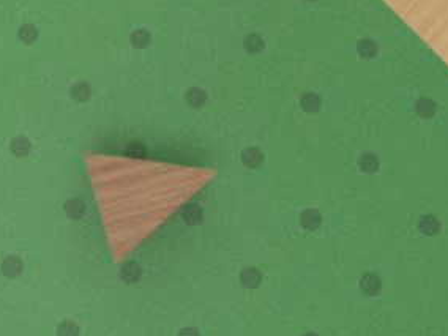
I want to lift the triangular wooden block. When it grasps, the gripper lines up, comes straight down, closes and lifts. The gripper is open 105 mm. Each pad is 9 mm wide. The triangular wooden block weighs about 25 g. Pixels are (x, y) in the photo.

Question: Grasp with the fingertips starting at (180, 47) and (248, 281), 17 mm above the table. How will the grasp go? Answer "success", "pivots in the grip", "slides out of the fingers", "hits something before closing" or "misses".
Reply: slides out of the fingers
